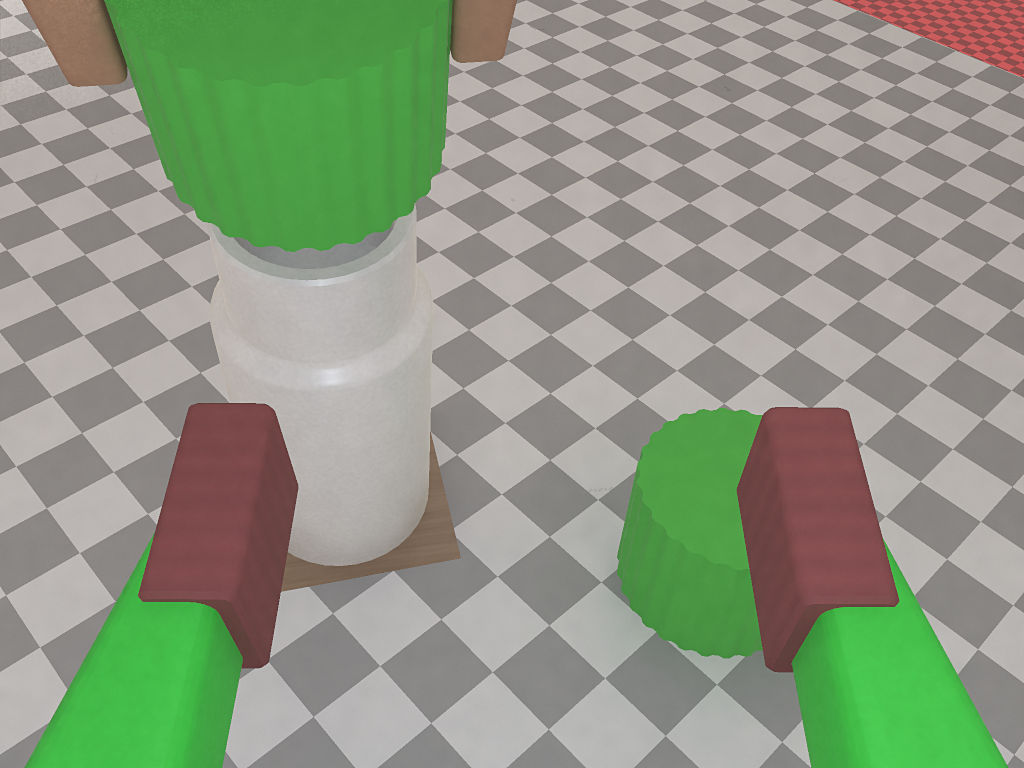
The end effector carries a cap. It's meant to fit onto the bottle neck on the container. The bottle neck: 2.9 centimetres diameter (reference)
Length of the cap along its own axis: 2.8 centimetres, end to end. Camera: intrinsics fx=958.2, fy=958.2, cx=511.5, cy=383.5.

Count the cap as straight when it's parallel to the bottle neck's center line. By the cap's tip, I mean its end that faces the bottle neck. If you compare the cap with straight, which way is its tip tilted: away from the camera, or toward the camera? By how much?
Away from the camera, 11 degrees

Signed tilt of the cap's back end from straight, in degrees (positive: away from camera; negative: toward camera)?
-11°

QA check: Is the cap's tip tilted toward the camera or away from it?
The tip is tilted 11° away from the camera.
